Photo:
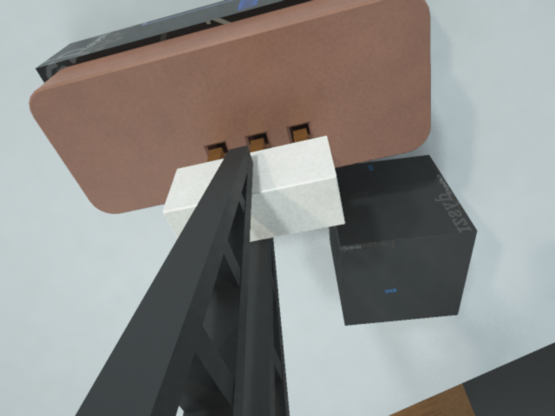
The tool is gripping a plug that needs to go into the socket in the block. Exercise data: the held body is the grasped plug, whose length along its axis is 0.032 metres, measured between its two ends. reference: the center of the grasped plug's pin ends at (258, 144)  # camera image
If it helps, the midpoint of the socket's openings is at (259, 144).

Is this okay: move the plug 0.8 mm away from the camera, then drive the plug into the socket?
Yes. It's already straight, so go ahead.

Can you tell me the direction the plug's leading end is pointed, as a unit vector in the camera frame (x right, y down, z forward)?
[-0.01, -0.61, 0.79]

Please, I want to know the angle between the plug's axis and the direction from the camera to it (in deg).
29

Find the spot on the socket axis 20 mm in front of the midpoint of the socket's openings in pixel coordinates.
(257, 184)

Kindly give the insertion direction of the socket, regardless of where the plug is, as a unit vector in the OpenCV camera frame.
[-0.02, -0.61, 0.79]

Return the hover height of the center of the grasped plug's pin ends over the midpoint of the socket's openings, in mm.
1.7

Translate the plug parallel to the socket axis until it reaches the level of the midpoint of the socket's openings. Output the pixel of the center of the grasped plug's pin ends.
(258, 142)

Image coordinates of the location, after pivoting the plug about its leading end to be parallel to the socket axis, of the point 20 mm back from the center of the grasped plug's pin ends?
(257, 185)
